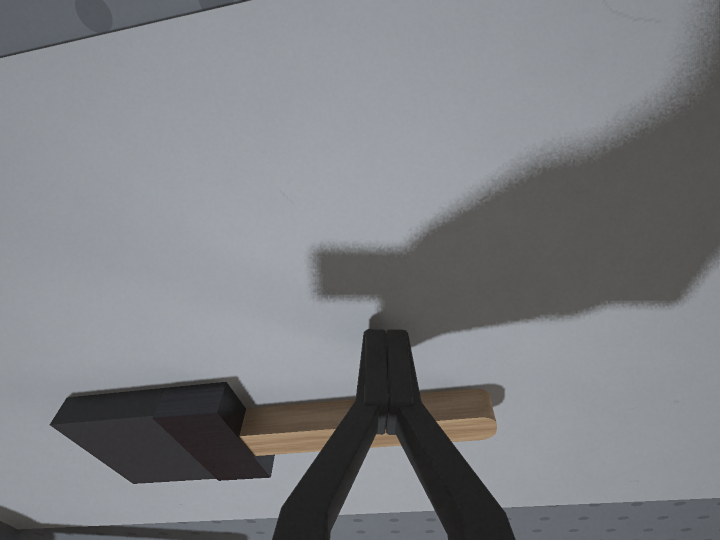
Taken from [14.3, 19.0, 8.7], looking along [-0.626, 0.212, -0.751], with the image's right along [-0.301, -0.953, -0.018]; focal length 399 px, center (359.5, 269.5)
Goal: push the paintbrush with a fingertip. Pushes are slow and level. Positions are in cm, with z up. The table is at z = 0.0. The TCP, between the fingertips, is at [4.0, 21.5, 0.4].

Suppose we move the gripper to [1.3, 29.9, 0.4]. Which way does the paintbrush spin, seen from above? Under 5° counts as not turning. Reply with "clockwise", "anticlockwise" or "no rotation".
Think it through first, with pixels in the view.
The push goes from [384, 346] to [207, 419].
In the view, it goes mostly left.
The center of mass is at [238, 434]. Projected to the push's height, it's at [239, 429].
The push's line passes above the center of mass.
Pushing left, above the center of mass, turns it counterclockwise.
Answer: anticlockwise
